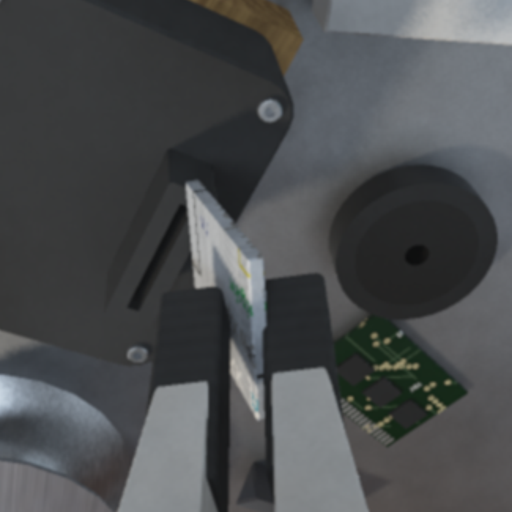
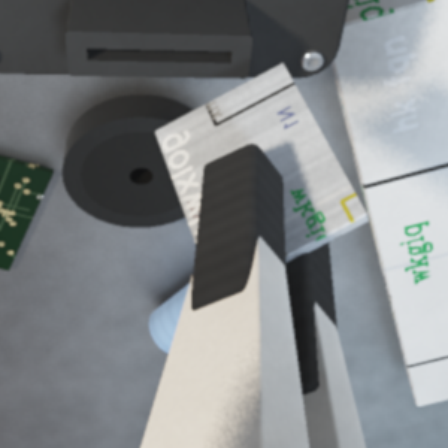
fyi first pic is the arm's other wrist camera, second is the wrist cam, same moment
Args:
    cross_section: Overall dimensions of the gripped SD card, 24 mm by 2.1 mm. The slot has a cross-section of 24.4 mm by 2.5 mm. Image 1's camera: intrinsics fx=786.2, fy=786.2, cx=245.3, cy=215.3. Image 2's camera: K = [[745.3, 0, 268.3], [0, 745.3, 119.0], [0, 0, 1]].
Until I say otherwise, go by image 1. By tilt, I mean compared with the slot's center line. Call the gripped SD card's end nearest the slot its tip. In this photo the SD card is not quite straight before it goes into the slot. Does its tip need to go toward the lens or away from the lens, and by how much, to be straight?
Toward the lens, 11°

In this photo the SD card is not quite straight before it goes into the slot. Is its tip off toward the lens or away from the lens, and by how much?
Away from the lens, 11°

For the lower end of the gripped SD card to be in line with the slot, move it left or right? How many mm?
Left, 6.8 mm

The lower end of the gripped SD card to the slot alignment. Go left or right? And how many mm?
Left, 6.8 mm

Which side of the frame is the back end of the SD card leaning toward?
Right

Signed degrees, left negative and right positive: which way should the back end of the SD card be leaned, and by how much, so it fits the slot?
-12°

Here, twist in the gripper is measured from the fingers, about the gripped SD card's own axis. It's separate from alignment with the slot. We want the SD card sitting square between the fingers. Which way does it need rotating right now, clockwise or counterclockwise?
It needs rotating counterclockwise, by 7°.

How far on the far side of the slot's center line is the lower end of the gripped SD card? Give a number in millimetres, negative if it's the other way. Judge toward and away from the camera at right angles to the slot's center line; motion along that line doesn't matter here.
-7.7

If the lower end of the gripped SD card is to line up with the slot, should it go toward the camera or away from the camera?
Away

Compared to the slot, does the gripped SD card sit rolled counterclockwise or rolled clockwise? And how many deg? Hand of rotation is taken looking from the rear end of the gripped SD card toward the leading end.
Counterclockwise, 28°
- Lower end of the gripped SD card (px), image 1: (197, 248)
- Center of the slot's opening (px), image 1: (158, 259)
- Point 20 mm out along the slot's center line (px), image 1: (160, 332)
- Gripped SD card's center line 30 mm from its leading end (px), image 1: (255, 335)
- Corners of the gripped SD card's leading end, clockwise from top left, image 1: (185, 181), (197, 179), (209, 311), (197, 313)
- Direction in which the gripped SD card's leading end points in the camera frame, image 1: [-0.31, -0.34, 0.89]
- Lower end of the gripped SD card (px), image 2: (220, 100)
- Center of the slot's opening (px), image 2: (160, 56)
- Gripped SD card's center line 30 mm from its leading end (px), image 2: (287, 245)
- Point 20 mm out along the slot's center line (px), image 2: (161, 133)
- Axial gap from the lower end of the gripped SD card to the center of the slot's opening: 8.5 mm
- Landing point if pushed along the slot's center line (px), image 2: (217, 69)
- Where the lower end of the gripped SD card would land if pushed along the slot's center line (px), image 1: (194, 221)

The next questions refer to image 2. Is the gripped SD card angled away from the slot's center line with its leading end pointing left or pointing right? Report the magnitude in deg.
Left, 14°

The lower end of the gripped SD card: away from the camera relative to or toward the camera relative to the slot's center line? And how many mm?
Away, 3.6 mm

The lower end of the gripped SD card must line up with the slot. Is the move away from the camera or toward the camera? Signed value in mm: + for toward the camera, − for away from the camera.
3.6

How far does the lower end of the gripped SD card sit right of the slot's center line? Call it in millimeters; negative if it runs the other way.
9.6

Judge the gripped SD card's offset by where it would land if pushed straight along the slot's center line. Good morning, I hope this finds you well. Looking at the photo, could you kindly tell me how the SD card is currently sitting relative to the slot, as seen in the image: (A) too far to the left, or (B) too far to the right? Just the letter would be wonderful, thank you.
B
